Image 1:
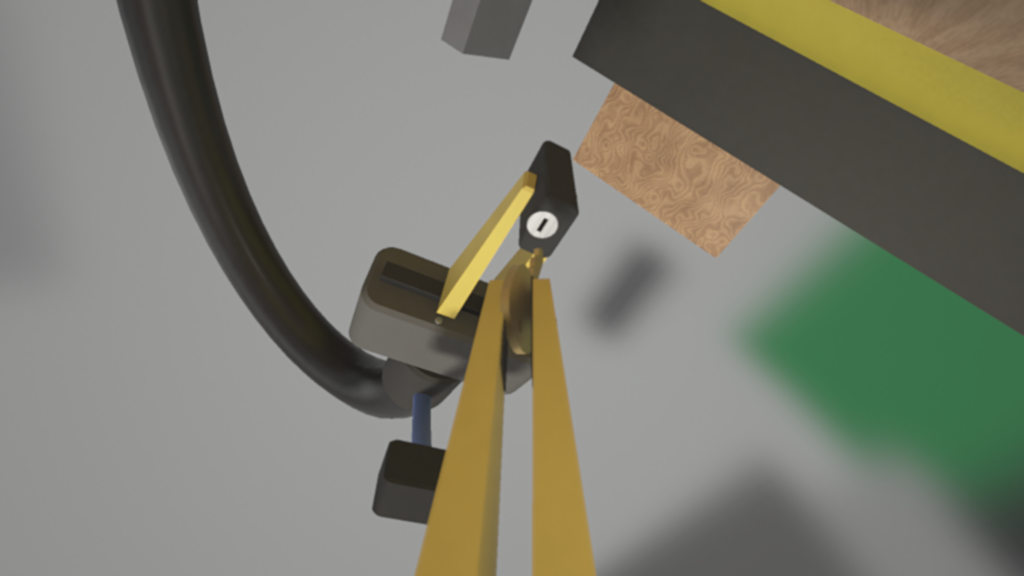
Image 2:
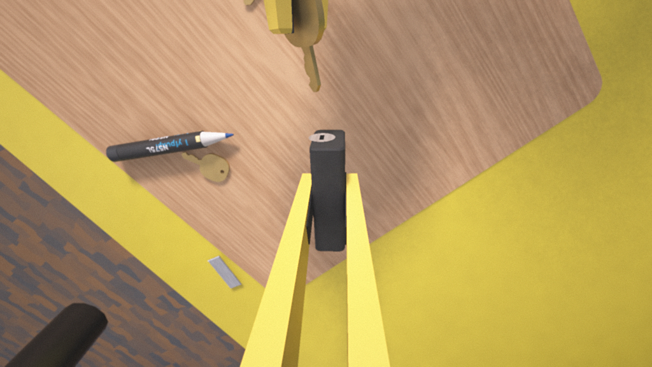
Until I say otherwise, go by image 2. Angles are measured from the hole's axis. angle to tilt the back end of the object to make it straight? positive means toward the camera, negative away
-4.9°
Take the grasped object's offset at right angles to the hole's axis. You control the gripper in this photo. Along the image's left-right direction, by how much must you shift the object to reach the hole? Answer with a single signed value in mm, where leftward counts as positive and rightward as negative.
-1.8 mm
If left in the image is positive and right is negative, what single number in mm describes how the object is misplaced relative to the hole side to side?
+1.8 mm
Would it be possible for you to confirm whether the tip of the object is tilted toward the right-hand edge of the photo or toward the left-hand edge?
It is tilted toward the right-hand edge.
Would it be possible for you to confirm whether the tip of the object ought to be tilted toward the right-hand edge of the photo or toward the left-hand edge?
It ought to be tilted toward the left-hand edge.
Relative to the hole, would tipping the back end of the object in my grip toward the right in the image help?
Yes
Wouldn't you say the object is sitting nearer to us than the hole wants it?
No
